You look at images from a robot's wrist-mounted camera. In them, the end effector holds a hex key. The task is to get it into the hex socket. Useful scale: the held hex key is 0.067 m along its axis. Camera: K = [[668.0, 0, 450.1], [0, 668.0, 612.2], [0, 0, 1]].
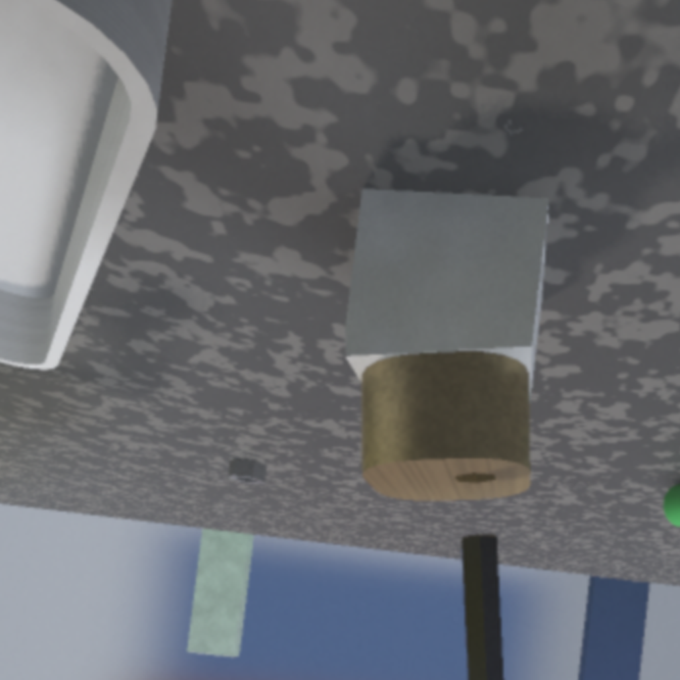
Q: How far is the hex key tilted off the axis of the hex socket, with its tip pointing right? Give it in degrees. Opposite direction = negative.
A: -2
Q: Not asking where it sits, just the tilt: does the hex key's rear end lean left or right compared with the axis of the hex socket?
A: Right
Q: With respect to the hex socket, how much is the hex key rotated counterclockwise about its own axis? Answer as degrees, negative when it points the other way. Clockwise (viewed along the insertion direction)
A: -6
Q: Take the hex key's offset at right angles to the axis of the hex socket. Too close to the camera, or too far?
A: Too far.
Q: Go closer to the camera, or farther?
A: Closer.
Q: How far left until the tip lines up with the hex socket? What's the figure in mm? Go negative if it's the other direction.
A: 0
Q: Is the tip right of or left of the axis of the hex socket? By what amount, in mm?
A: 0 mm
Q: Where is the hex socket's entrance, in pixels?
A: (475, 478)
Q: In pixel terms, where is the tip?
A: (478, 536)
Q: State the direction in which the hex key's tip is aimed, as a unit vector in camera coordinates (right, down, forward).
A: [-0.05, -1.00, 0.02]
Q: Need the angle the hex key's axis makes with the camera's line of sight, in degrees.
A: 82 degrees
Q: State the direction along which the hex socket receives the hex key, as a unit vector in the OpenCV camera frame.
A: [-0.01, -1.00, 0.03]
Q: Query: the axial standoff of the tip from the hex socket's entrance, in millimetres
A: 10 mm
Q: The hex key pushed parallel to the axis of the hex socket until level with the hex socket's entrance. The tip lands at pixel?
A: (478, 482)
